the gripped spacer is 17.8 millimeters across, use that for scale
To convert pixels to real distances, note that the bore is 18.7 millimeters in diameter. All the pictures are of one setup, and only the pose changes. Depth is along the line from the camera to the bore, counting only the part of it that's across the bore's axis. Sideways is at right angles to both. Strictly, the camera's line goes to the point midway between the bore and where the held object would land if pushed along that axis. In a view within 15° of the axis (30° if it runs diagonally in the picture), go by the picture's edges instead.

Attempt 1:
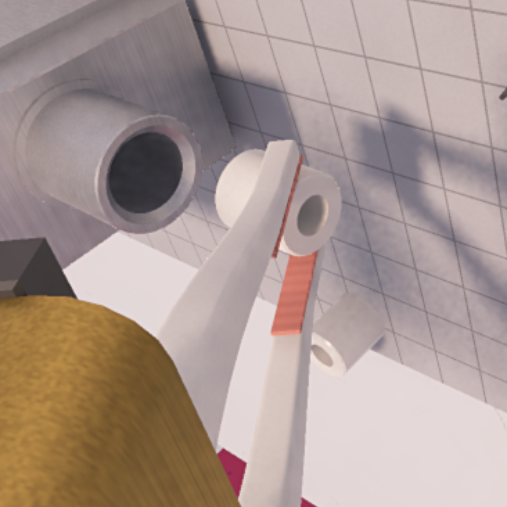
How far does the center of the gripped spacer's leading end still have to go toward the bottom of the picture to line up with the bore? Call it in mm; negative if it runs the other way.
5

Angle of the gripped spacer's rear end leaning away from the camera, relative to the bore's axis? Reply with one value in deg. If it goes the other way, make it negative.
0

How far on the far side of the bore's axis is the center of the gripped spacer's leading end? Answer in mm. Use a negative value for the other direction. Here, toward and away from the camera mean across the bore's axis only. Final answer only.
5

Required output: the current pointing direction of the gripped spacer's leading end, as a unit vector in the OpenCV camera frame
[-0.81, -0.29, 0.51]

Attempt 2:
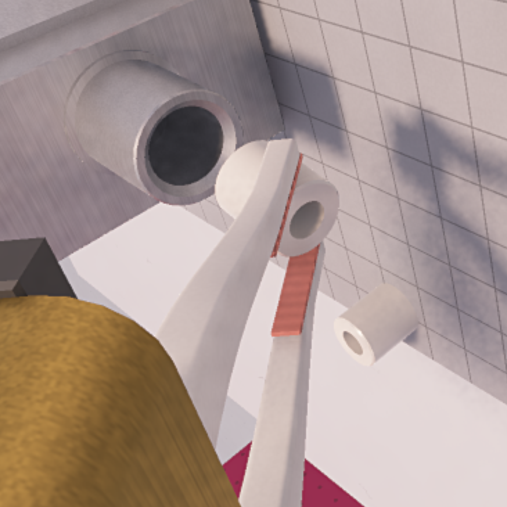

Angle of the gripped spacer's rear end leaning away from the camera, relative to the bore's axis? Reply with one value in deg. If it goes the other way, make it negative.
6

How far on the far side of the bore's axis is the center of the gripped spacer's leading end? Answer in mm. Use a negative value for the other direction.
3

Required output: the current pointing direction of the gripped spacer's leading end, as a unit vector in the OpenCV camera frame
[-0.72, -0.47, 0.51]

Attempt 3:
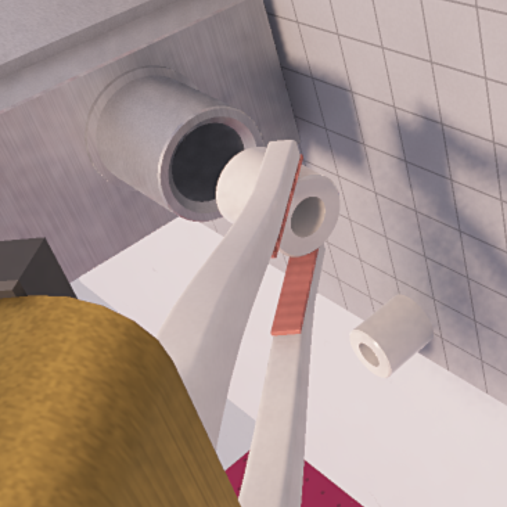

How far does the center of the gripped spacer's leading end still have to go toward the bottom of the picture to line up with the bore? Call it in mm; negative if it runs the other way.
0

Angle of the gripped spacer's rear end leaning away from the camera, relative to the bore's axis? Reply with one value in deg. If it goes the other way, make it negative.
0

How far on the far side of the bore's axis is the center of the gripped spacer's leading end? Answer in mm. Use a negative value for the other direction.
0

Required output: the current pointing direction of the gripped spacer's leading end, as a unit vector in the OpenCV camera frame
[-0.74, -0.34, 0.58]

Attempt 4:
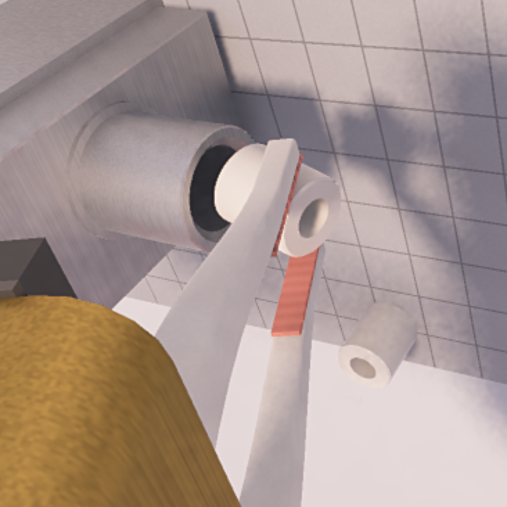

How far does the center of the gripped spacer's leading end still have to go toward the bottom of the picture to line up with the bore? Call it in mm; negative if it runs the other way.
2

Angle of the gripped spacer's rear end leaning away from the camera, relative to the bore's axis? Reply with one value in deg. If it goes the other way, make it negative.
-4

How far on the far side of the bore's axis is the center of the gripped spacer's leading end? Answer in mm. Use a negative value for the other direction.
1

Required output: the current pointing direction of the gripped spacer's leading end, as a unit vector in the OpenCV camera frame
[-0.82, -0.39, 0.42]

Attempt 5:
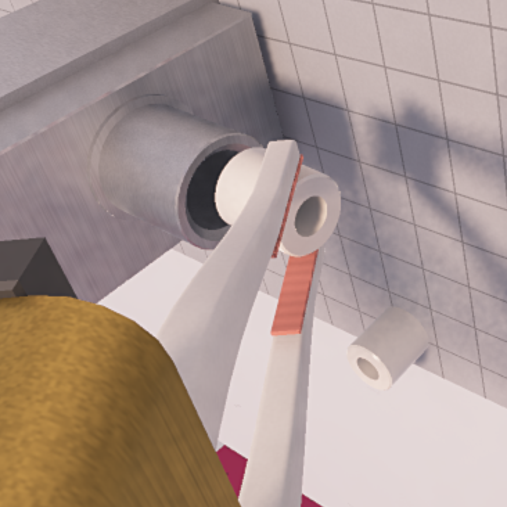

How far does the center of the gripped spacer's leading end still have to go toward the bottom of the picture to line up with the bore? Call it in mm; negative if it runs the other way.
3

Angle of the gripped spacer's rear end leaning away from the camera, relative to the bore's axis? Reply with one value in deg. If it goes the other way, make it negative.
-2

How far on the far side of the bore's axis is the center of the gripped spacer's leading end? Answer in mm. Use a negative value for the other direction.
-4

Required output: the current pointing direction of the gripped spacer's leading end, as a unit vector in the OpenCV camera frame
[-0.79, -0.32, 0.53]

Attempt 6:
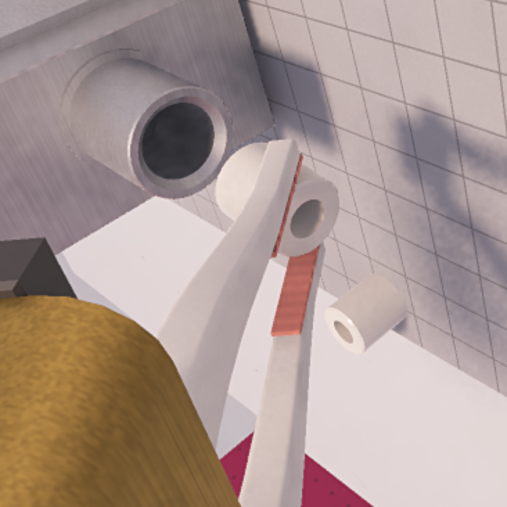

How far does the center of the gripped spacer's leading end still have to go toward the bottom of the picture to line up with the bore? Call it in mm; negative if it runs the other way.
0

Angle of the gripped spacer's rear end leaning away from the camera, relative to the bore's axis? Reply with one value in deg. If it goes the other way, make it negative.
3

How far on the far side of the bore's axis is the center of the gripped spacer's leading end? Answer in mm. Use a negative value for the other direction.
0

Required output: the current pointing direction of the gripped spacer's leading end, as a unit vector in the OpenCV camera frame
[-0.73, -0.42, 0.53]

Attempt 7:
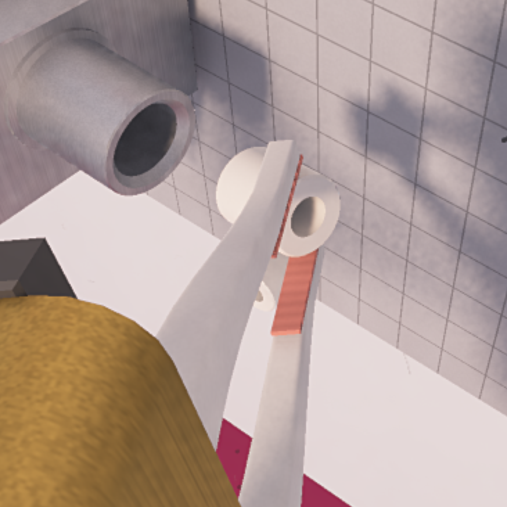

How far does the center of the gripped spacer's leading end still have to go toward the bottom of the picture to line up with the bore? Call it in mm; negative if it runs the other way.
4

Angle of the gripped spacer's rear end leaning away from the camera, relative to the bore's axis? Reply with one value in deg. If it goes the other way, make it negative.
-20

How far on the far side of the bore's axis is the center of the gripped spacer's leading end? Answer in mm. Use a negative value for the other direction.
-5

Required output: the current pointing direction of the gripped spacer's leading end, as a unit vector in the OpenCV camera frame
[-0.74, -0.34, 0.58]

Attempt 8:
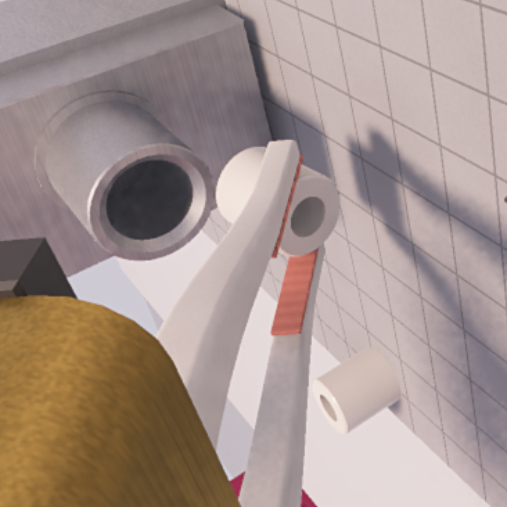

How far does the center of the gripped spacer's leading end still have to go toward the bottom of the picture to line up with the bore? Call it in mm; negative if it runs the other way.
17

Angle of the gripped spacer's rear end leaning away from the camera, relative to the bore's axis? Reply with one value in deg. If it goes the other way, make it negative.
3

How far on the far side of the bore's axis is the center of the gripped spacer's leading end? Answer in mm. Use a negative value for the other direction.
7

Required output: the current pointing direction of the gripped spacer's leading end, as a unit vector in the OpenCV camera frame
[-0.74, -0.34, 0.58]
